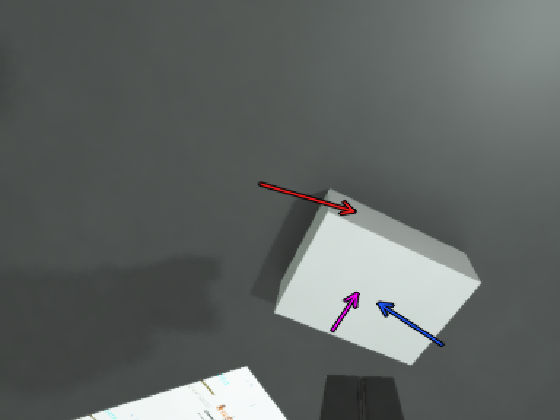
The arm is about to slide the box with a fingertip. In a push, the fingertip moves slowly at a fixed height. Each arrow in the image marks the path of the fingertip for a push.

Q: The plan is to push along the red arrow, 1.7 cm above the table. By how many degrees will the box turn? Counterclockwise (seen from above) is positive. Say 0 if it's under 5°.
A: -18
